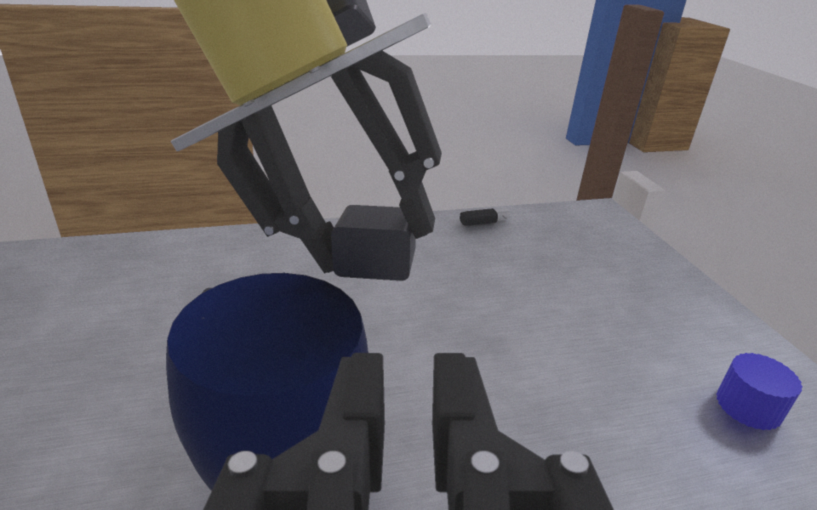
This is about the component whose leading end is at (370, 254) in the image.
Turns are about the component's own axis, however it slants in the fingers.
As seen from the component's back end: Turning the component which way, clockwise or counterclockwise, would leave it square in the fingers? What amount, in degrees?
clockwise, 26°
